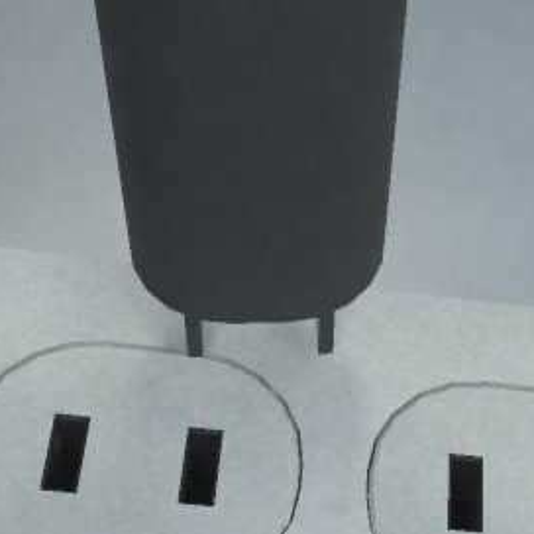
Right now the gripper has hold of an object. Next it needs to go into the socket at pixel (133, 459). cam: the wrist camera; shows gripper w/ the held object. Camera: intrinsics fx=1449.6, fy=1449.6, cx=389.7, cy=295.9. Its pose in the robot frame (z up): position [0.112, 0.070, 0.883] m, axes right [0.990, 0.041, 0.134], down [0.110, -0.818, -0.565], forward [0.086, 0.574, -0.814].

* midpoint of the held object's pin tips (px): [260, 331]
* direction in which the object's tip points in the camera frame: [-0.06, 0.57, 0.82]
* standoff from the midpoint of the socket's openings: 1.8 mm
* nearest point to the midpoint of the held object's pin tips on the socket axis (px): [133, 450]
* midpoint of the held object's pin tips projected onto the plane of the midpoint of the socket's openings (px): [259, 341]
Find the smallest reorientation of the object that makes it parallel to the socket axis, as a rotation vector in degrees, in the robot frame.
[0, 4, 0]
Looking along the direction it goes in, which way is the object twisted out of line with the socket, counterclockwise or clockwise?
It's twisted 6° counterclockwise out of line.
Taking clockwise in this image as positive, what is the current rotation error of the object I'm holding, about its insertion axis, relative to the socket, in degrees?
-6°
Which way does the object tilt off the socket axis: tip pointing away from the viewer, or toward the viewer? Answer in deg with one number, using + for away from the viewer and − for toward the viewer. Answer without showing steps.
0
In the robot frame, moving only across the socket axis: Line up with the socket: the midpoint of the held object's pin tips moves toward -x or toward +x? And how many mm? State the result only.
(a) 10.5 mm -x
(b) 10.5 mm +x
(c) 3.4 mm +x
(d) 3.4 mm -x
a
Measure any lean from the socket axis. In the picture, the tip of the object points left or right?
right
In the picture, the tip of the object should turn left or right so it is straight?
left
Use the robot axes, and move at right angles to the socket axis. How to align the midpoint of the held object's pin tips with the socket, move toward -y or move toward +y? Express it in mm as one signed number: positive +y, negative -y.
-14.7
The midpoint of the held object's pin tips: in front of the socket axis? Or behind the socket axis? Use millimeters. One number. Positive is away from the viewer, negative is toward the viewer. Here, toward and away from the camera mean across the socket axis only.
13.9
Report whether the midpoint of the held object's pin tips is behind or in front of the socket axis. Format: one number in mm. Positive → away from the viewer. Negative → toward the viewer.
13.9
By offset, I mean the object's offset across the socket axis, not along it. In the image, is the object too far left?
No
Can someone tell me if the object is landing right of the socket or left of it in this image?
It's landing right of it.
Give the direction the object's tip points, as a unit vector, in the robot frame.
[0.07, 0.00, -1.00]
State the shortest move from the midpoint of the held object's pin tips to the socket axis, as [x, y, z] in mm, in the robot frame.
[-10.5, -14.7, 0.0]
